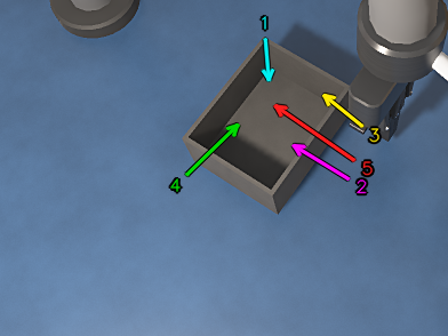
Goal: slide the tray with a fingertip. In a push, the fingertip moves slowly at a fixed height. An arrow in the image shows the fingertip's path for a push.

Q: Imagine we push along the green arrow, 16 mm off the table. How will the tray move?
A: It slides, and turns clockwise by about 20° (seen from above).
